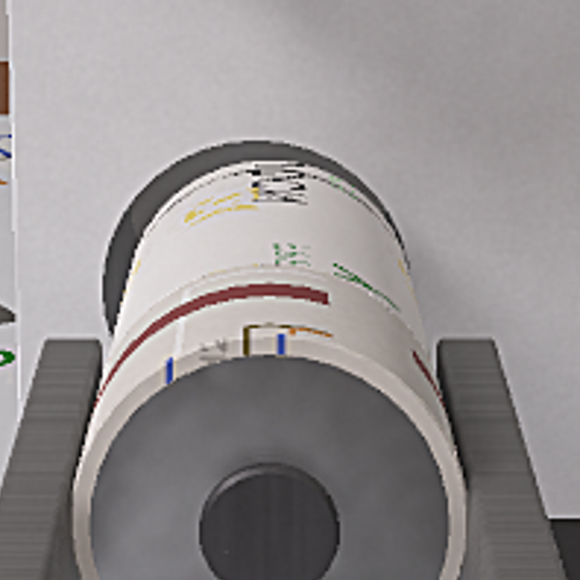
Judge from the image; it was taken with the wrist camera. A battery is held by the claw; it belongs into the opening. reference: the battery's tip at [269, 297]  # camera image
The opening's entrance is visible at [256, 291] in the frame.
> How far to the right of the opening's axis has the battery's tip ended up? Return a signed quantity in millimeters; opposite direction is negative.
1.2
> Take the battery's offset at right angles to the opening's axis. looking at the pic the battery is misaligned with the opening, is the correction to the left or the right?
to the left
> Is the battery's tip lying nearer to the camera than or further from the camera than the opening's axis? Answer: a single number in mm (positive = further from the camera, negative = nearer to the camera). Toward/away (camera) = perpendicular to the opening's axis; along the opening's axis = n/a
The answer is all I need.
0.2
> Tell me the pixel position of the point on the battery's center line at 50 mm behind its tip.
[269, 527]
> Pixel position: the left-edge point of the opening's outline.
[102, 289]
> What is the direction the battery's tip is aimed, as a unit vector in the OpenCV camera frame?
[0.00, -0.18, 0.98]
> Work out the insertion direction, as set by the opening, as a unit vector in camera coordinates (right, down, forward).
[0.00, -0.18, 0.98]
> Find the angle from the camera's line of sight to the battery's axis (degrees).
17°
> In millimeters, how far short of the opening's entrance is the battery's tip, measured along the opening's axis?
1.2 mm
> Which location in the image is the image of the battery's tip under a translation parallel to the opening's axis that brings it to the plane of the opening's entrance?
[269, 293]
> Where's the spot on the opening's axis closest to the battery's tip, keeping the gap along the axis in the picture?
[256, 294]
